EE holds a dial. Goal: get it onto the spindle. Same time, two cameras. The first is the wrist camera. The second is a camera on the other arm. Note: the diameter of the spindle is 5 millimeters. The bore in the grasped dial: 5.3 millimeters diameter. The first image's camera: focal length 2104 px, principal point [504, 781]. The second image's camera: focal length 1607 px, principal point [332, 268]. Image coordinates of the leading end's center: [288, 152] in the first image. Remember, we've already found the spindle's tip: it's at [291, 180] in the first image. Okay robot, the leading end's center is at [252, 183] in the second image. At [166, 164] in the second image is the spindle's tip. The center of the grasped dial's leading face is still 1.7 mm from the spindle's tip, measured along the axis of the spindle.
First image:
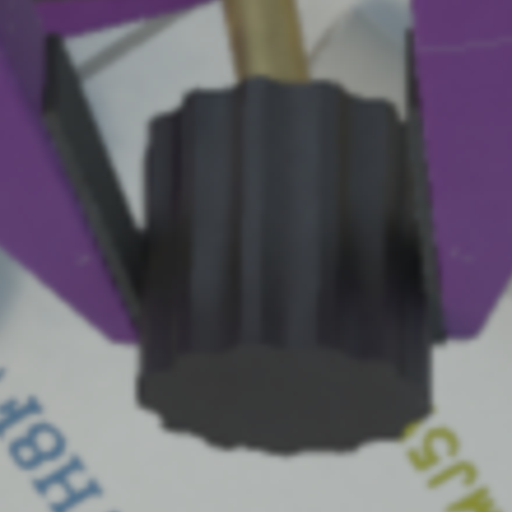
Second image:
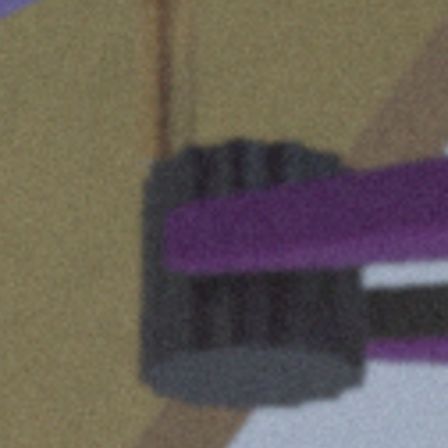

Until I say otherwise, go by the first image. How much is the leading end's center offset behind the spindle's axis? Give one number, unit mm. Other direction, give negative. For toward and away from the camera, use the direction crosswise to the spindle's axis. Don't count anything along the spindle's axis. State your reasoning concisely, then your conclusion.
The first image: leading end at [288, 152], spindle at [291, 180]
The second image: leading end at [252, 183], spindle at [166, 164]
Let g be the gap along the axis, d the offset away from the first image's camera, and s the offset to the right in the first image
s ≈ 0.2 mm
In the first image it looks -1.7 mm out along the axis: 0.89 g + 0.45 d = -1.7
In the second image it looks 6.9 mm across the axis (right is positive): -0.99 d + 0.17 s = 6.9
Solving: g = 1.6 mm, d = -6.9 mm
Final answer: -6.9
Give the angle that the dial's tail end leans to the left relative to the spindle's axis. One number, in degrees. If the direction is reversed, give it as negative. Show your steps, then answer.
Leading end at [288, 152]
10 mm back along its center line: [286, 302]
If it were straight, that would be at [316, 302]
The difference has a component of 29.1 px to the left
At about 16.46 px/mm, that's 29.1 / 16.46 = 1.8 mm
Its tail end leans asin(1.8 / 10) = 10° that way, so its leading end points to the right
Final answer: 10
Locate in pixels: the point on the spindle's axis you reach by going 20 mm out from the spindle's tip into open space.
[343, 468]
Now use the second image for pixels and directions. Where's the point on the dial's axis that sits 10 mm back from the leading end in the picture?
[253, 300]
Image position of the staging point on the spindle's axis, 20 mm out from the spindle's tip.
[165, 411]
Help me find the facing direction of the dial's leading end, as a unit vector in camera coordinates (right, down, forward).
[-0.02, -0.94, 0.35]
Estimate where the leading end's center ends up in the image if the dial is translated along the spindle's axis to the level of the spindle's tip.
[251, 162]
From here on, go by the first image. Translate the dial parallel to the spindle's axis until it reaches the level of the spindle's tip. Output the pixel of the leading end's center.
[284, 127]
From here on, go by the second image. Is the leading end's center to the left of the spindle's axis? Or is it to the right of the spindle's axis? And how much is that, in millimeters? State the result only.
6.9 mm right
